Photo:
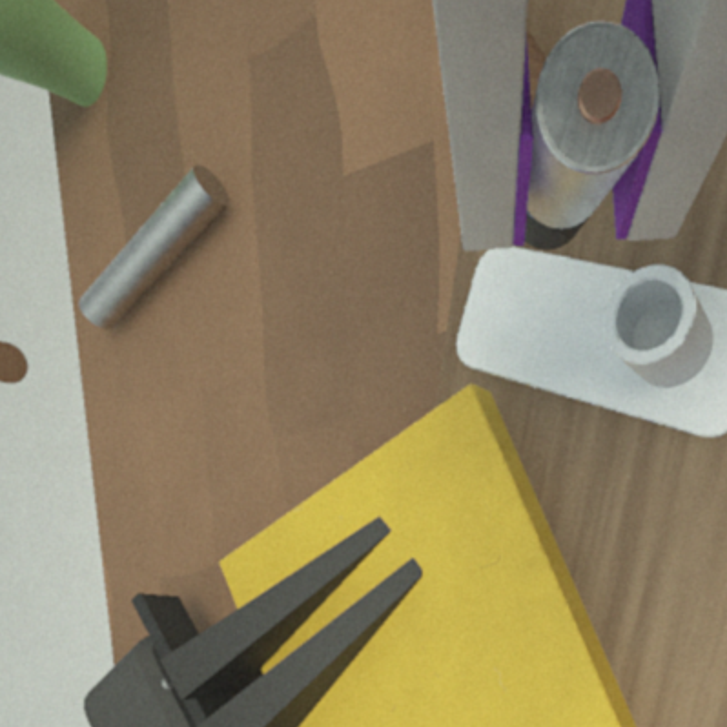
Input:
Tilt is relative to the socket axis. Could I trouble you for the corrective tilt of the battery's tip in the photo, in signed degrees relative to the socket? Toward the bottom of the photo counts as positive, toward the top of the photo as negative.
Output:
+13°
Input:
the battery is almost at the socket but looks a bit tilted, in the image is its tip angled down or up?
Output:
its tip is angled up.
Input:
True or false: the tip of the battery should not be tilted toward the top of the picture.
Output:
True
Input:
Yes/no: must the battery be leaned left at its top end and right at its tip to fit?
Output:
yes
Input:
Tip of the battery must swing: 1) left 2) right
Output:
2
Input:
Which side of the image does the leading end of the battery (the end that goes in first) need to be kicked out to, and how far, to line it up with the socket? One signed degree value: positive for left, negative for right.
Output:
-28°
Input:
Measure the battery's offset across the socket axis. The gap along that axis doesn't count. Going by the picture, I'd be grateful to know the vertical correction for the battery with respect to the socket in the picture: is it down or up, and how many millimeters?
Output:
Down, 8.2 mm
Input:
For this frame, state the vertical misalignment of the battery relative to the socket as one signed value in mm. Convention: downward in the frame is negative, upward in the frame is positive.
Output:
+8.2 mm
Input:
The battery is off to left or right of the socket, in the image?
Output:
Left
